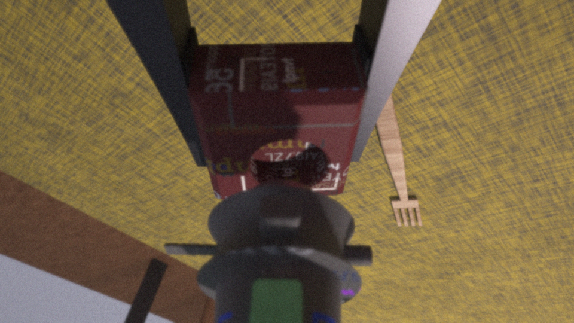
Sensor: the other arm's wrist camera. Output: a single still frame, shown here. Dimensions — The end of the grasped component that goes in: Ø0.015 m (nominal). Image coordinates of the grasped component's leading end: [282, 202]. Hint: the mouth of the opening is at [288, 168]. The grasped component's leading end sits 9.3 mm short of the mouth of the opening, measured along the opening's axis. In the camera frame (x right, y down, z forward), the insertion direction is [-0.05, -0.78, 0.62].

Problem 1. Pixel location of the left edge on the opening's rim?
[248, 171]

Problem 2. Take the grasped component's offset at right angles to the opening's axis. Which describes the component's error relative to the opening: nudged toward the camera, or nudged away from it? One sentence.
It's nudged toward the camera.

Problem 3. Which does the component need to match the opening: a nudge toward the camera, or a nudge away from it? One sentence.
It needs a nudge away from the camera.

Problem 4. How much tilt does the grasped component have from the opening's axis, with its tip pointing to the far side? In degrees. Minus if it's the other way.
3.8

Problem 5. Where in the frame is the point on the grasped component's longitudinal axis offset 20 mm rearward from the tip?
[278, 308]

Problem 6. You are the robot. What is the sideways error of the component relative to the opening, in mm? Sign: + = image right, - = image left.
-2 mm

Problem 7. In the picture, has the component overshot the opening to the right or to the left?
It has overshot to the left.

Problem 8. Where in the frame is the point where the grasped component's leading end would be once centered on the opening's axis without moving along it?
[291, 206]

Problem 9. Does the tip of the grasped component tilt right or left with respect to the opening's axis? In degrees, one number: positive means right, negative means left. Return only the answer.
4.2

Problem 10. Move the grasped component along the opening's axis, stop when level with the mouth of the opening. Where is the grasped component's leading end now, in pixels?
[280, 165]
